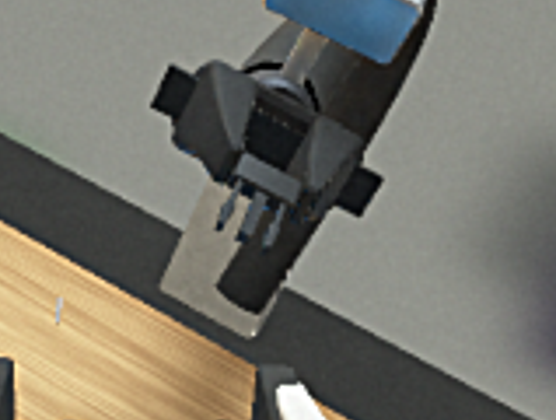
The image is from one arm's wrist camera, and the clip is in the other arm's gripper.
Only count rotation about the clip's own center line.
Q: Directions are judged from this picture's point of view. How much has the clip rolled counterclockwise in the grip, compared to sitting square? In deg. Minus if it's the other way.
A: 0
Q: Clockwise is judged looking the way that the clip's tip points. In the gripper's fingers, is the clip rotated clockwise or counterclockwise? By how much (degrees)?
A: 0°
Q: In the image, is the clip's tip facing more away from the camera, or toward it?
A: Toward
